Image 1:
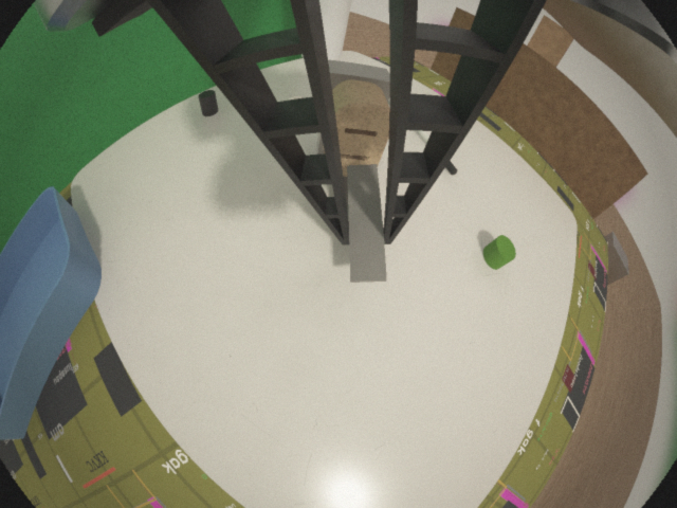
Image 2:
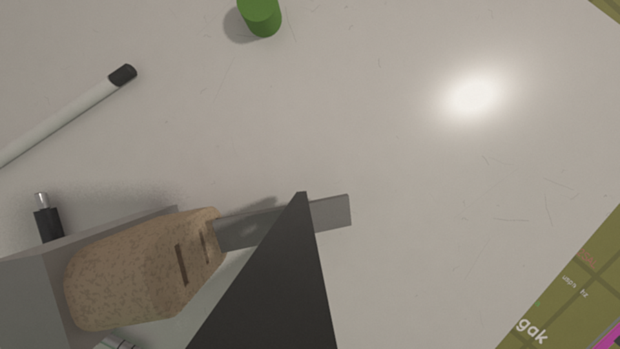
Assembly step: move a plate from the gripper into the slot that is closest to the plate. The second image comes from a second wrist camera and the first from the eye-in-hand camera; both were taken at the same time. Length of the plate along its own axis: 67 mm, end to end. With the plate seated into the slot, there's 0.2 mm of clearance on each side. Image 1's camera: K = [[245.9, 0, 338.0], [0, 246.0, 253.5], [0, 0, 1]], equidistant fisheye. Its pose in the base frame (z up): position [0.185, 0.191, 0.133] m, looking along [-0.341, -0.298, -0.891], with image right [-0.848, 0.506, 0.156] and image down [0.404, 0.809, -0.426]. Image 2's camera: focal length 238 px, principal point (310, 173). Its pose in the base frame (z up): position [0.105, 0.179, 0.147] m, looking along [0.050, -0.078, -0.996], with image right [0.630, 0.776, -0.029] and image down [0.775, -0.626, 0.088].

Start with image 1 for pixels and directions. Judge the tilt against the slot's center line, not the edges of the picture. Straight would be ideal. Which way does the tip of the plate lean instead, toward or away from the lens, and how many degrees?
Toward the lens, 7°

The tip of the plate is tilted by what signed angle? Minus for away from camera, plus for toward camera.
+7°

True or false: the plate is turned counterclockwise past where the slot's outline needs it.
True

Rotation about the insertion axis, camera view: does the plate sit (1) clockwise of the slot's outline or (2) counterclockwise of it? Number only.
2

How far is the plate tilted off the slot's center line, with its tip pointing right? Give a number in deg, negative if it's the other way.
4

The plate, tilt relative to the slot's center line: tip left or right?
Right

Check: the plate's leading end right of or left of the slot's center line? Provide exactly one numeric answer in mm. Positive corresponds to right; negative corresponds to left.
3.8

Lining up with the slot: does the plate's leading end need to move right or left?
Left
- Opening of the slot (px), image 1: (354, 157)
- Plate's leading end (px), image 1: (361, 165)
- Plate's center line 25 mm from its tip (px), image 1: (364, 203)
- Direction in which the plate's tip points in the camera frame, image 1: [-0.01, -0.96, 0.30]
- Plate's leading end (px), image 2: (217, 237)
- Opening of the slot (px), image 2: (204, 246)
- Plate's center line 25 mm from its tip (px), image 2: (268, 226)
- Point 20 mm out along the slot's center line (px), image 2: (243, 238)
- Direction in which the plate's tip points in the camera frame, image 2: [-0.98, 0.18, -0.10]
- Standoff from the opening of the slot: 7.8 mm
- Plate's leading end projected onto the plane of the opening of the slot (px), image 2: (201, 240)
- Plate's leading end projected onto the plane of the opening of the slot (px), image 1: (360, 157)
